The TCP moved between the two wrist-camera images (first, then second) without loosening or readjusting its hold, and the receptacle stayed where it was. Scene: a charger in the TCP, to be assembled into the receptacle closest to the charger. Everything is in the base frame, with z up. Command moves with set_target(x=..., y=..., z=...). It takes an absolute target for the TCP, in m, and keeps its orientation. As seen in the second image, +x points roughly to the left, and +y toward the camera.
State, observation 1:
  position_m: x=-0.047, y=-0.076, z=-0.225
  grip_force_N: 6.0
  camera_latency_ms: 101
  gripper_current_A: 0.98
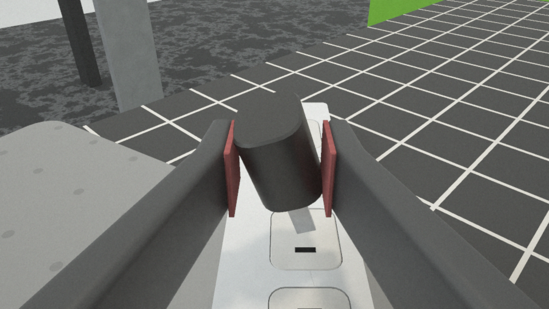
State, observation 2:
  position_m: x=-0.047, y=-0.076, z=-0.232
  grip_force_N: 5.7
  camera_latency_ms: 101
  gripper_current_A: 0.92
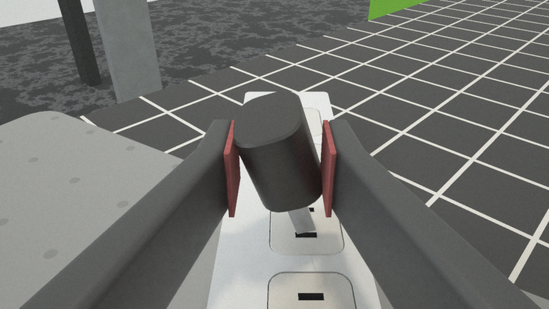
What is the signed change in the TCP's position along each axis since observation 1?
x=0.000, y=0.000, z=-0.007
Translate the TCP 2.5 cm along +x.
set_target(x=-0.022, y=-0.076, z=-0.232)
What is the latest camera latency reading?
101 ms
